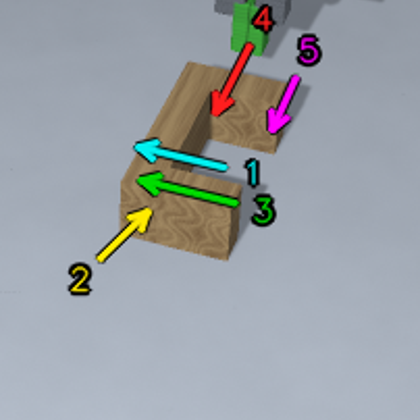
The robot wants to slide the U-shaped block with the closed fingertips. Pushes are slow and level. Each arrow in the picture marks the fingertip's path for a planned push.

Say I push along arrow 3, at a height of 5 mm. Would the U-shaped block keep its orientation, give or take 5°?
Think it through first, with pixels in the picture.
The push goes from [235, 203] to [141, 180].
In the picture, it goes mostly left.
The center of mass is at [193, 153]. Projected to the push's height, it's at [192, 169].
The push's line passes below the center of mass.
Pushing left, below the center of mass, turns it clockwise.
Answer: No
